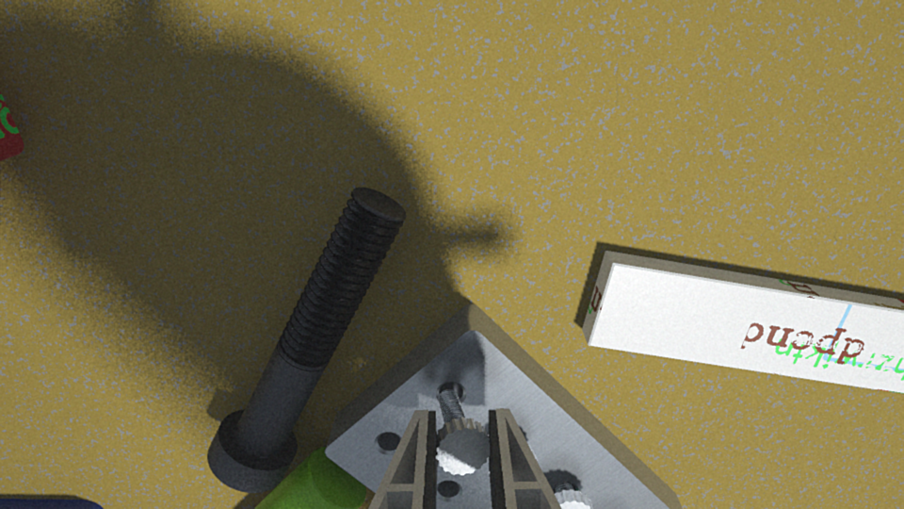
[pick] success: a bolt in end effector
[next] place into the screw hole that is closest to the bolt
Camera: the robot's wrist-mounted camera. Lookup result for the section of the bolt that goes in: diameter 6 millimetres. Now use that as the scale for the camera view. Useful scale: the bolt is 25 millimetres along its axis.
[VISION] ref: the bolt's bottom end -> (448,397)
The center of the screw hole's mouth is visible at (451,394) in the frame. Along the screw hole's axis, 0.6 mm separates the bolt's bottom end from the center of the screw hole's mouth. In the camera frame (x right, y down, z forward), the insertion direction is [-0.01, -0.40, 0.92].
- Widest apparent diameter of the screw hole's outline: 25 px
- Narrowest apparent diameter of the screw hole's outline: 20 px
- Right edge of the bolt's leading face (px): (457,396)
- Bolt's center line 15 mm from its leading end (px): (457,428)
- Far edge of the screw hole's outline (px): (451,404)
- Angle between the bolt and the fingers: 10°
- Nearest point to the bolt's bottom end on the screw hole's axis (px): (451,395)
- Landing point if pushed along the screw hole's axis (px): (448,396)
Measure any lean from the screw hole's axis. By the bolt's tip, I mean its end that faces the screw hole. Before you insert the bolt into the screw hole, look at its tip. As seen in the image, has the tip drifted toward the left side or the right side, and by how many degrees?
The left side, 10 degrees
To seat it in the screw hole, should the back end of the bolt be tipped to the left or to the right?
left
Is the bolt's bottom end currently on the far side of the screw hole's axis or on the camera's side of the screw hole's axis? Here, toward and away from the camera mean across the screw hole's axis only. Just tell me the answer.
Far side
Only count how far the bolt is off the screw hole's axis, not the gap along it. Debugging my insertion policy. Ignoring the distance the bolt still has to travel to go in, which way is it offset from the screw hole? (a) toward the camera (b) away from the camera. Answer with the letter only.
b
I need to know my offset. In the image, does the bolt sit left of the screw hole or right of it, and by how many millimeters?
Left of it, 1 mm
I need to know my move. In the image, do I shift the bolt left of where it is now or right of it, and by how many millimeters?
Right of it, 1 mm
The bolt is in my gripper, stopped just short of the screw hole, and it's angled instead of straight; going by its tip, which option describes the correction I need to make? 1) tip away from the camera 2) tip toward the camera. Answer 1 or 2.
2
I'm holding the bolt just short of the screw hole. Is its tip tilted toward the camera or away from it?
Away from the camera.
